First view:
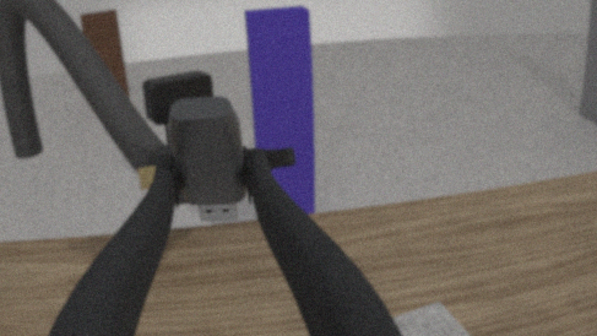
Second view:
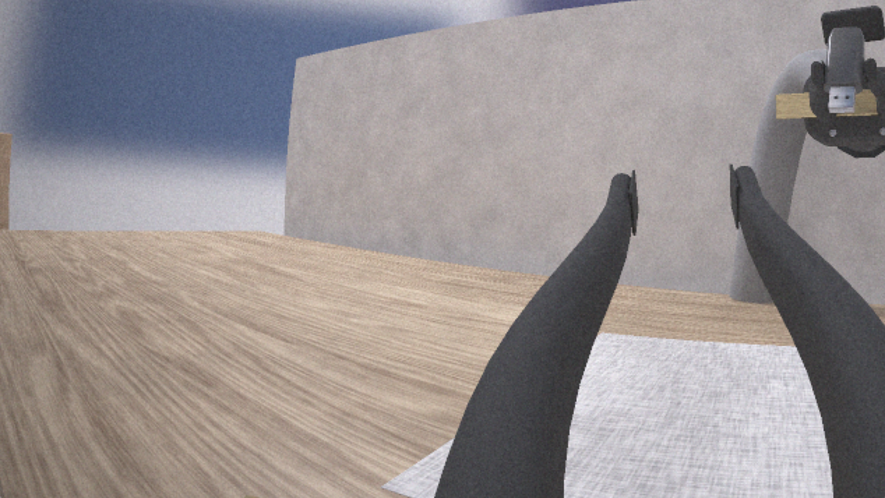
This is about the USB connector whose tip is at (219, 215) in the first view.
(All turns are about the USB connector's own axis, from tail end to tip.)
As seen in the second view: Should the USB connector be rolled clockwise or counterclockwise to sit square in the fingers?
Clockwise
